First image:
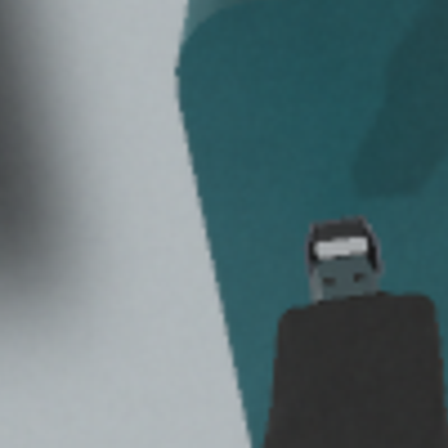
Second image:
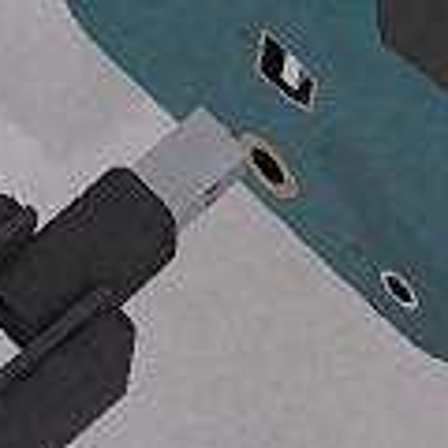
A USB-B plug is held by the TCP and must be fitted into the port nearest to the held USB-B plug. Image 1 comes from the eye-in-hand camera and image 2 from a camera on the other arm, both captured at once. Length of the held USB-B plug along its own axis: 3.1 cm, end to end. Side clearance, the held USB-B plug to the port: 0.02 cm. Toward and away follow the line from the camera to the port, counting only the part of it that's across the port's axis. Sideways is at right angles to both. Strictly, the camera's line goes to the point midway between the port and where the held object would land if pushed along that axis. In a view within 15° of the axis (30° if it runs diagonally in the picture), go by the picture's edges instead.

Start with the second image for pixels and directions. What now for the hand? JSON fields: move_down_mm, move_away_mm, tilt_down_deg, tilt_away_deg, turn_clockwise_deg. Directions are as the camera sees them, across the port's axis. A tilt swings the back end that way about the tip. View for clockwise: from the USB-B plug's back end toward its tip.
{"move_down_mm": -1.3, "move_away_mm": 0.4, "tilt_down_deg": -1, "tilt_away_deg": -3, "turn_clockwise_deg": -1}
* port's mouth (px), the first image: [342, 250]
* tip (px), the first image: [343, 284]
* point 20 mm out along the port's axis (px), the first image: [348, 330]
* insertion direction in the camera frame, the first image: [-0.07, -0.50, 0.86]
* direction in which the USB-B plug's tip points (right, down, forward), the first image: [-0.13, -0.48, 0.87]
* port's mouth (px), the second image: [286, 73]
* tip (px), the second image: [224, 141]
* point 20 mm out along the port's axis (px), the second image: [161, 178]
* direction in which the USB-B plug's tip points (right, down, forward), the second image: [0.73, -0.56, 0.40]
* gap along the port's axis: 11.6 mm
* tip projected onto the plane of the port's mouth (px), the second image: [295, 81]
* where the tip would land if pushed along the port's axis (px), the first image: [340, 240]
